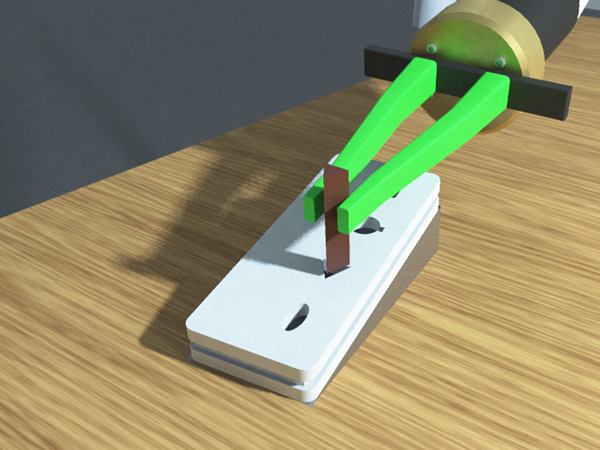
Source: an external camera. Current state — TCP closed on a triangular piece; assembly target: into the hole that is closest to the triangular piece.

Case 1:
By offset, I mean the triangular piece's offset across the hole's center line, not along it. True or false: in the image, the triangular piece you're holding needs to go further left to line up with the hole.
True
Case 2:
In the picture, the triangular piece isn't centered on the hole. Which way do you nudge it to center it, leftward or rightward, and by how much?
Leftward, 0.8 mm
